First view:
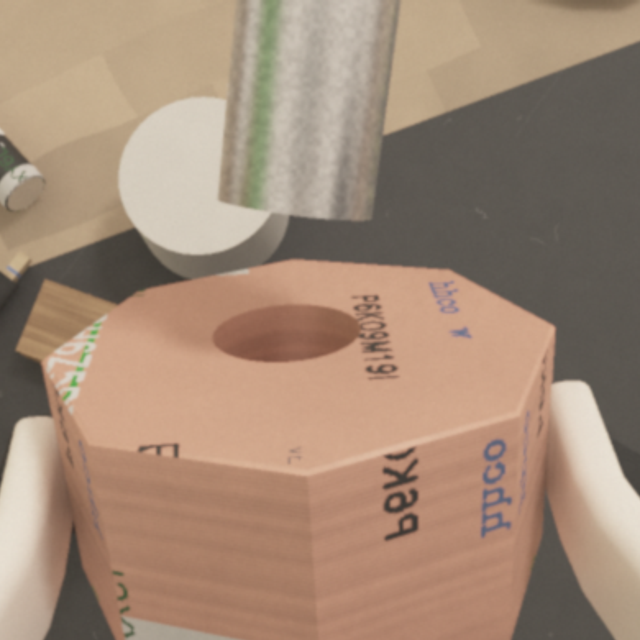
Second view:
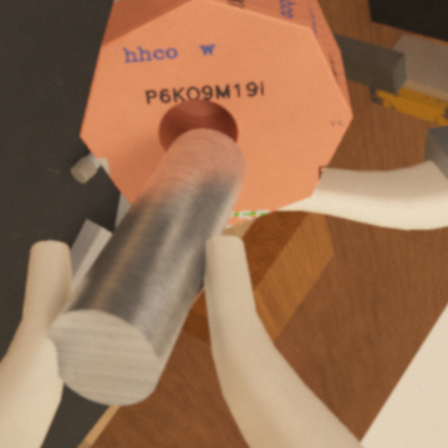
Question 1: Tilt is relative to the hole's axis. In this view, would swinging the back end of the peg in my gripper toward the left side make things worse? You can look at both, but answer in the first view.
No

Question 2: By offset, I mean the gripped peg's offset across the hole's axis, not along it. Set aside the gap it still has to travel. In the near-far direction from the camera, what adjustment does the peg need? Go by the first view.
Move it farther from the camera.

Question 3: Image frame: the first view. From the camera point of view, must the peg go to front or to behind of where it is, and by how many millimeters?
To behind, 3 mm

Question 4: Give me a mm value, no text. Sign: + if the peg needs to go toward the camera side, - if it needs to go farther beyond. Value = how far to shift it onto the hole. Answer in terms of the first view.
-3

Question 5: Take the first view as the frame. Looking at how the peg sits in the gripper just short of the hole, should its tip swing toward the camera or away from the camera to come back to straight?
Its tip should swing 11° away from the camera.

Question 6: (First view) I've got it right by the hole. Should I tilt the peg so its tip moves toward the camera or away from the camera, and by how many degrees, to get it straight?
Tip away from the camera, 11°

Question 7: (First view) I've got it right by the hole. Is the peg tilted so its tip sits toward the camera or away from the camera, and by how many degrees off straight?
Tip toward the camera, 11°

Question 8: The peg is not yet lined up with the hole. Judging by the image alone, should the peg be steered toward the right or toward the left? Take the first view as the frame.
Toward the left
